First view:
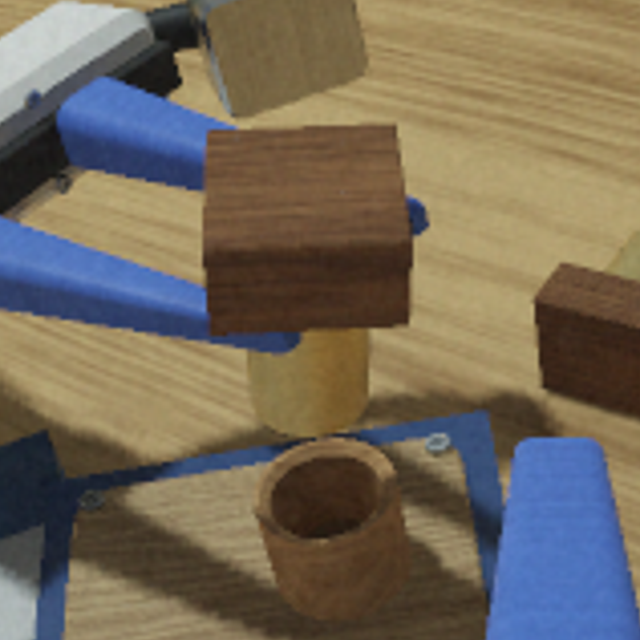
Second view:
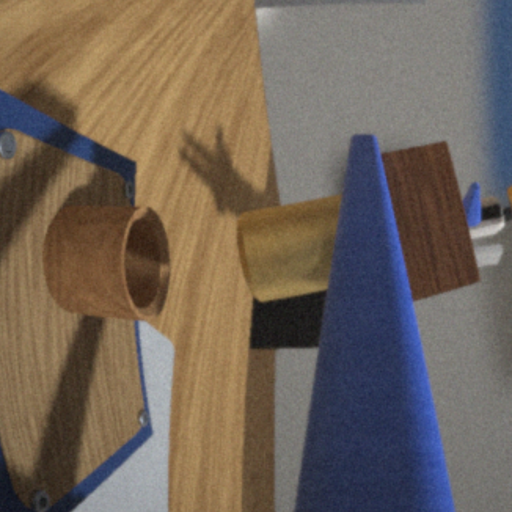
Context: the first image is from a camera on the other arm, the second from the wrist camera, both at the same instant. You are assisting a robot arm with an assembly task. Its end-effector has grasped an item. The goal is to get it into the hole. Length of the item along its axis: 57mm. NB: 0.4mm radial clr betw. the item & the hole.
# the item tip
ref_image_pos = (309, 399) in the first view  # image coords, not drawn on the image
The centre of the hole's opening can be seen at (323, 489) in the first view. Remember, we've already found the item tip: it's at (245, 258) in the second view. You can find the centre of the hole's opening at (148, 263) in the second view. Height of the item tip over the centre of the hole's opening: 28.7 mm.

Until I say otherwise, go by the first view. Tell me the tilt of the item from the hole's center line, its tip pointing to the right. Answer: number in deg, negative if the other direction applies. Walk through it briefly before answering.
Tip at (309, 399)
50 mm back along its center line: (304, 211)
If it were straight, that would be at (264, 205)
The difference has a component of 37.7 px to the right
At about 5.34 px/mm, that's 37.7 / 5.34 = 7.1 mm
Its back end leans asin(7.1 / 50) = 8° that way, so its tip points to the left
Answer: -8
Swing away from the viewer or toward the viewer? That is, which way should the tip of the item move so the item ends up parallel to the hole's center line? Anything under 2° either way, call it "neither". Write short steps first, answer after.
If it were straight, the item would be seen about 49° from end-on
It's seen about 44° from end-on
Its back end leans 49 - 44 = 5° toward the viewer, so its tip points away from the viewer
Answer: toward
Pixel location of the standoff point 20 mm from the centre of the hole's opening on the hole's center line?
(307, 425)
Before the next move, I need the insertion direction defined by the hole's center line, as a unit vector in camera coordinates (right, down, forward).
[0.07, 0.71, 0.70]
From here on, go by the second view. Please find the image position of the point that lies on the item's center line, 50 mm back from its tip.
(419, 222)
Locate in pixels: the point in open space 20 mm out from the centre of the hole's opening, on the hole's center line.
(214, 265)
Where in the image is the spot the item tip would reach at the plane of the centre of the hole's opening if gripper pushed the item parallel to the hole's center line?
(151, 257)
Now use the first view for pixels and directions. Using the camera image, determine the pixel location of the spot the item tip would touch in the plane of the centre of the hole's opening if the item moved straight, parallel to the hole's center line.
(332, 493)
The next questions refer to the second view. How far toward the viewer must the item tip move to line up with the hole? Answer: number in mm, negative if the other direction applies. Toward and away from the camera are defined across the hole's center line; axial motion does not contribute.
1.7
